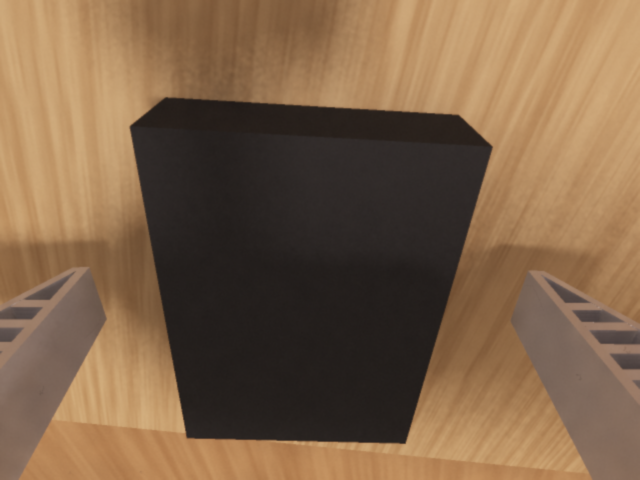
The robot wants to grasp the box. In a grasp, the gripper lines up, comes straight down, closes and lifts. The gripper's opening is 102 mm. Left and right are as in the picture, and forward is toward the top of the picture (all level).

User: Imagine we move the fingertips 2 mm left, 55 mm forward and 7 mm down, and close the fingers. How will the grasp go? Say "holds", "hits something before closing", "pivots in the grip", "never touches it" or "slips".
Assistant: never touches it

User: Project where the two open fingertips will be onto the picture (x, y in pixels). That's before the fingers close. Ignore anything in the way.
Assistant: (15, 37) and (566, 47)

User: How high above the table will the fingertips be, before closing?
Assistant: 7 mm
